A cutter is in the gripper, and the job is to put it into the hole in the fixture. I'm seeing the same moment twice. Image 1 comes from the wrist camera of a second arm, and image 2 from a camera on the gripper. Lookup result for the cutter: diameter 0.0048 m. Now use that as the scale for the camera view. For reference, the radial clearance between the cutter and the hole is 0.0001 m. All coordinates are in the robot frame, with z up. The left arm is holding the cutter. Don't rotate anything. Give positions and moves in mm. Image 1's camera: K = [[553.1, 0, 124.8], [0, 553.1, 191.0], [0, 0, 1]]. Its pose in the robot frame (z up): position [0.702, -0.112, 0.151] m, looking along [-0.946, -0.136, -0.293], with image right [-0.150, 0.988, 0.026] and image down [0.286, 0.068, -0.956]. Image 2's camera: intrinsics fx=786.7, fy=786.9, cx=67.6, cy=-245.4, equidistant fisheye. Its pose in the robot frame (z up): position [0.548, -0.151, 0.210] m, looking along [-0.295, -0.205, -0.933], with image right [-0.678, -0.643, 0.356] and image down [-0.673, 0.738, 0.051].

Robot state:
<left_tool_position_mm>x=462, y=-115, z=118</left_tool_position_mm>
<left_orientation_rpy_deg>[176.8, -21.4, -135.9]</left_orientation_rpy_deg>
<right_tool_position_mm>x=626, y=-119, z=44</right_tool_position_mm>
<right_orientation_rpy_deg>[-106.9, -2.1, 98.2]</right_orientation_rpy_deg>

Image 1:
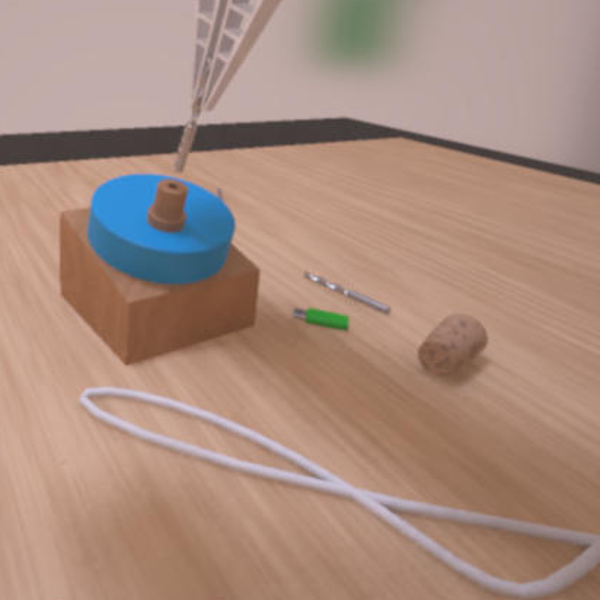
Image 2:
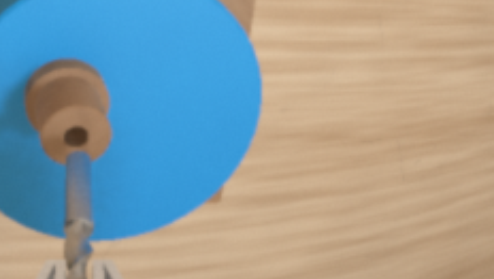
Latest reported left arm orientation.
[176.8, -21.4, -135.9]

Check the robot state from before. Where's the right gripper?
x=626, y=-119, z=44
